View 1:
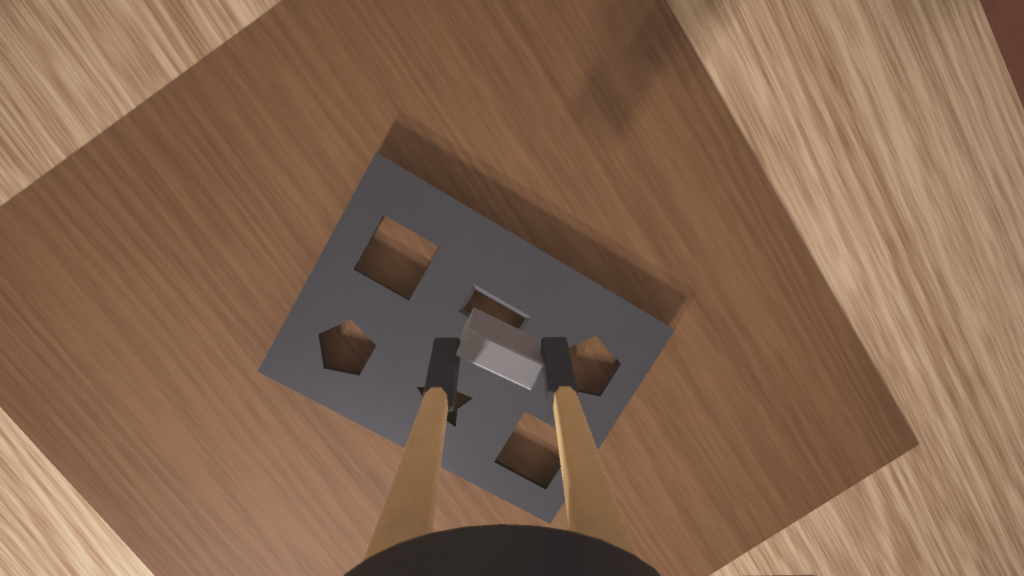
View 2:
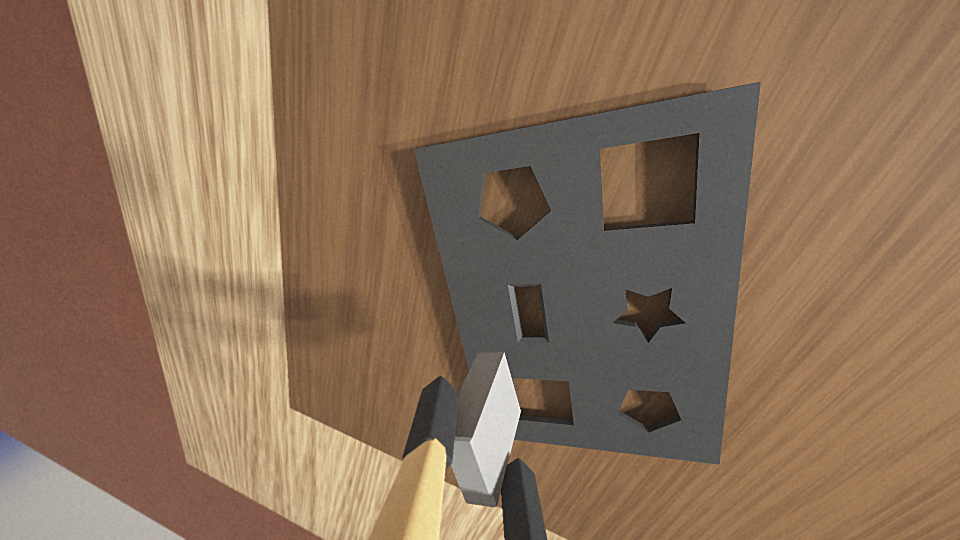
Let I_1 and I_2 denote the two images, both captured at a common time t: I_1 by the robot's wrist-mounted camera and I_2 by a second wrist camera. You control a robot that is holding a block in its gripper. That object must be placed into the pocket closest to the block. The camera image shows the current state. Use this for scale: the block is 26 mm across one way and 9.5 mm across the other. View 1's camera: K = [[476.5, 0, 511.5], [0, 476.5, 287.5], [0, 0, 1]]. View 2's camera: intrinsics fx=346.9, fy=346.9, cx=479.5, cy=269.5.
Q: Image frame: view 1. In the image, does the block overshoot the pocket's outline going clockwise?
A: No.

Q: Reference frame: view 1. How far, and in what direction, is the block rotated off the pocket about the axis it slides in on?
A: 4 degrees counterclockwise

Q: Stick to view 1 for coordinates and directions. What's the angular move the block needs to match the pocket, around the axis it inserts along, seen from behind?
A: 4 degrees clockwise

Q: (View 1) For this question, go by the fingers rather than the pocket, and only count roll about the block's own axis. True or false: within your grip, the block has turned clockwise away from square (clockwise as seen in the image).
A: True

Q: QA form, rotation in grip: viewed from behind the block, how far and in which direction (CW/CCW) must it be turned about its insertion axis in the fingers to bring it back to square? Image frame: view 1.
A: 26° CCW

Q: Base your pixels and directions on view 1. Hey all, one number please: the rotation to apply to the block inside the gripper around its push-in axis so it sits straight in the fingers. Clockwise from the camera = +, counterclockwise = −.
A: -26°

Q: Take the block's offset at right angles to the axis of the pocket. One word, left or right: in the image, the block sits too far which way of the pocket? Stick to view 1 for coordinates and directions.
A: right

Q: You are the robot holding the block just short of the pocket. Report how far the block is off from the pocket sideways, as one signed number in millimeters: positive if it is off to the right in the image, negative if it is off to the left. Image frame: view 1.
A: +1.5 mm

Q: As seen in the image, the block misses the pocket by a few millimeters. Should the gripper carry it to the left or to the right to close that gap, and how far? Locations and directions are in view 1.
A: To the left, 1.5 mm

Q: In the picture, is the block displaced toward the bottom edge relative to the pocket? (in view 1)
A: No

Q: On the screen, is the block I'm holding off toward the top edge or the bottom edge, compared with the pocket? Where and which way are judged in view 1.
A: top

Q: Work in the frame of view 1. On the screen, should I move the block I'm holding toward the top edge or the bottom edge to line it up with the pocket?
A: bottom
